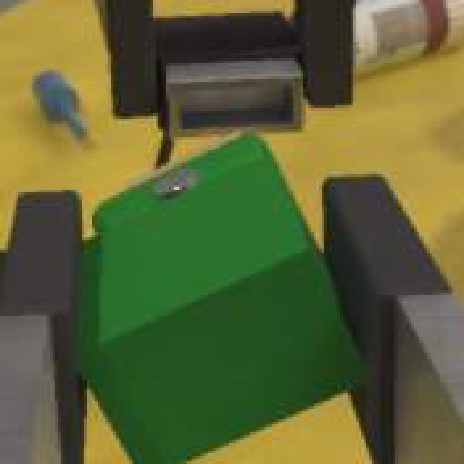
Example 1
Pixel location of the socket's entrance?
(235, 107)

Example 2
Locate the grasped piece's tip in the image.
(190, 174)

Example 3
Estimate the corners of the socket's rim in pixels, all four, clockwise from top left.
(178, 91), (291, 85), (292, 123), (180, 129)

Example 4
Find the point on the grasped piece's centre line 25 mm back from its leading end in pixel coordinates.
(203, 250)

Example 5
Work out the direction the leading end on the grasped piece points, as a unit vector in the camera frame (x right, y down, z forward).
[-0.01, -0.27, 0.96]

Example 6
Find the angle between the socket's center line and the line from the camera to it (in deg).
17

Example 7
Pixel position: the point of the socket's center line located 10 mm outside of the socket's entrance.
(242, 127)

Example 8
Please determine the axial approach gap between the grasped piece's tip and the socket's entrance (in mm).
24

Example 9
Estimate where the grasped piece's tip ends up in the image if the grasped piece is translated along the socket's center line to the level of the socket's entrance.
(181, 119)

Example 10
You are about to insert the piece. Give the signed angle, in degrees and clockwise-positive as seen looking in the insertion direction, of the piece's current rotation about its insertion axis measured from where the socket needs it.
-24°

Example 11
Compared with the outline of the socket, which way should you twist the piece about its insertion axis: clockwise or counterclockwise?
Twist it clockwise.

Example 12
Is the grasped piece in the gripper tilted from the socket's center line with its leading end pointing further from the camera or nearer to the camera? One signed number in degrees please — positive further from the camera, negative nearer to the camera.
0

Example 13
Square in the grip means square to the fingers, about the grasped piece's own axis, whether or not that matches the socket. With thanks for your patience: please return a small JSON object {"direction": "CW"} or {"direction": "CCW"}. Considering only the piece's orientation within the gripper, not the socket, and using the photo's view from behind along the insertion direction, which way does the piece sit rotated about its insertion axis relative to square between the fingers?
{"direction": "CCW"}
